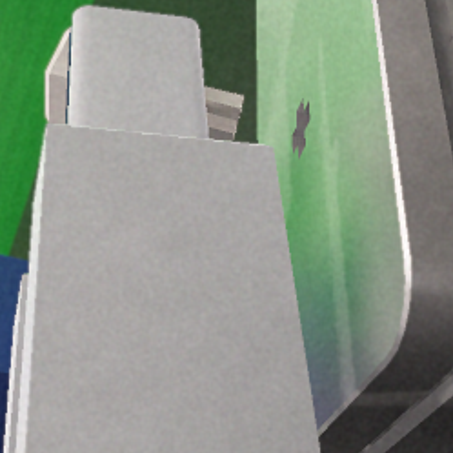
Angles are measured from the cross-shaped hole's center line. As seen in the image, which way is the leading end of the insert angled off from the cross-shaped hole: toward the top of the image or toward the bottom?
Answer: bottom
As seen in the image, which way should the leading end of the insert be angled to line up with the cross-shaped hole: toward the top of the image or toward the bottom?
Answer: top
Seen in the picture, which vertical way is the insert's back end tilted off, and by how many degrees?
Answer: Up, 6.2°
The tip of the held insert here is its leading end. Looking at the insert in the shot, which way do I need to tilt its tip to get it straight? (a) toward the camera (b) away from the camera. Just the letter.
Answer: b
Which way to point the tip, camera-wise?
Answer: Away from the camera.
